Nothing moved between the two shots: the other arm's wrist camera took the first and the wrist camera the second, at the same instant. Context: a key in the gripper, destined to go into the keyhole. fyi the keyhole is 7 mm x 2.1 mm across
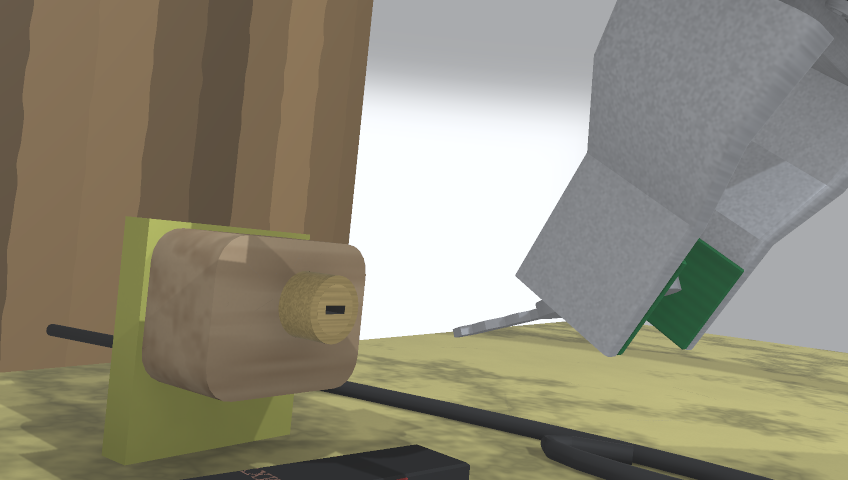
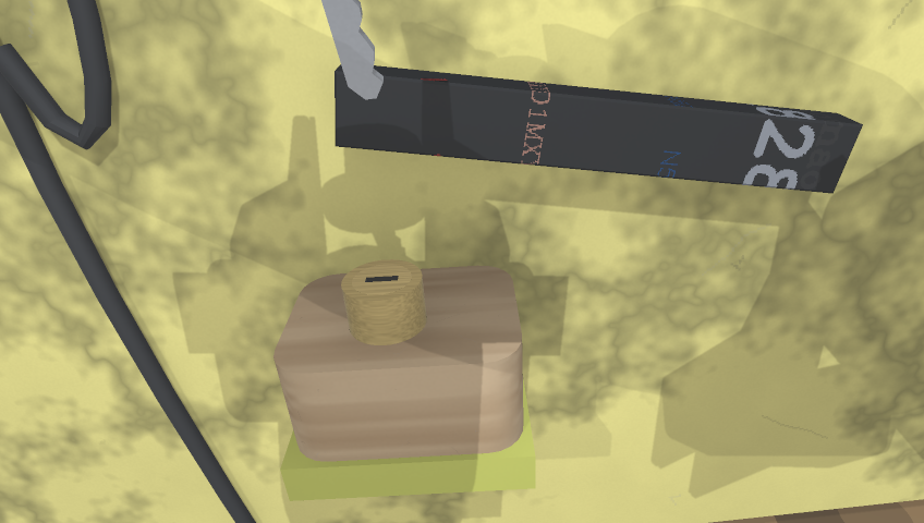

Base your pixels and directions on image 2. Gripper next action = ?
Swing the key's rear end 7° to the right and 19° further from the camera, pivoting on its tip. Shift the key 3.0 mm to the left. Then guide it straight in.
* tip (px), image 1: (455, 333)
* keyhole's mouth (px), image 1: (335, 309)
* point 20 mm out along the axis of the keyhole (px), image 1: (398, 321)
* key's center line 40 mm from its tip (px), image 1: (633, 291)
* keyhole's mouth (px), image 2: (381, 279)
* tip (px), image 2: (371, 96)
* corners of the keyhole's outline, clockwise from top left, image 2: (366, 277), (398, 275), (397, 280), (364, 282)
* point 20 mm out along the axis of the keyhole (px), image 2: (368, 191)
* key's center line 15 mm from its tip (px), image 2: (348, 16)
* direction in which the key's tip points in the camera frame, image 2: [0.13, 0.65, 0.75]
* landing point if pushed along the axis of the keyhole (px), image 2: (396, 278)
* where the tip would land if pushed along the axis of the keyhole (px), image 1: (326, 310)
